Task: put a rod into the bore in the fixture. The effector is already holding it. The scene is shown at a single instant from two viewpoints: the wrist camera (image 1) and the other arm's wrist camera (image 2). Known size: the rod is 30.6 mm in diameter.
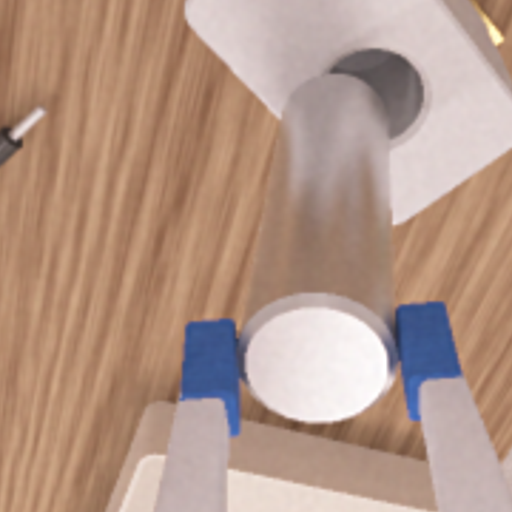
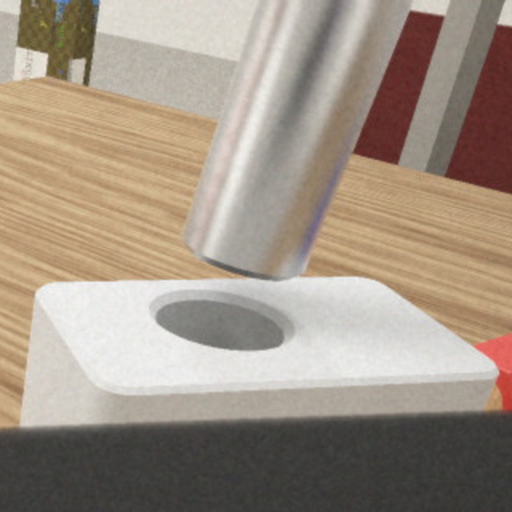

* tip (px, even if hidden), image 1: (334, 123)
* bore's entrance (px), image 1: (372, 101)
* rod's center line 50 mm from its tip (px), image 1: (328, 205)
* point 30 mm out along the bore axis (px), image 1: (383, 153)
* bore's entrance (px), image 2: (221, 318)
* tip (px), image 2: (239, 259)
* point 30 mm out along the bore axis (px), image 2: (250, 195)
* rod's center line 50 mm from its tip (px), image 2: (318, 42)
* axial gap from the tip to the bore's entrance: 0.0109 m
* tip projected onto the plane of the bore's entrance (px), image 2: (229, 301)
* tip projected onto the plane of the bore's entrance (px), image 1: (332, 105)
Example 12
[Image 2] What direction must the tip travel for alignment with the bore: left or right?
left
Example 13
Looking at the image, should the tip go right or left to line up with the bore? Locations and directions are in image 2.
left
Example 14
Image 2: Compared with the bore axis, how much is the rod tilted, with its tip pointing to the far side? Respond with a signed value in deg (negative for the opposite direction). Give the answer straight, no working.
-5
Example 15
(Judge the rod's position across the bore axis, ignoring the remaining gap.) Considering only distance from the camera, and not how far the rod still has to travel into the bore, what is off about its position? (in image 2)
It is too far from the camera
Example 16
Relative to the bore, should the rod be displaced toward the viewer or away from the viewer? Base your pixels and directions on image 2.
Toward the viewer
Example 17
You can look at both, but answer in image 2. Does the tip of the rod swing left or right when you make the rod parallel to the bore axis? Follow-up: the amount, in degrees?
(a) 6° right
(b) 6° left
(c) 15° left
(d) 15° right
a
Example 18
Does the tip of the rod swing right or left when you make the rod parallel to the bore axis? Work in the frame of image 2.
right
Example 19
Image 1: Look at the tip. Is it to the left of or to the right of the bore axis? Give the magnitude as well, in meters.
left, 0.0119 m
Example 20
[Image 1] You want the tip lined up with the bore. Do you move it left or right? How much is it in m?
right, 0.0119 m
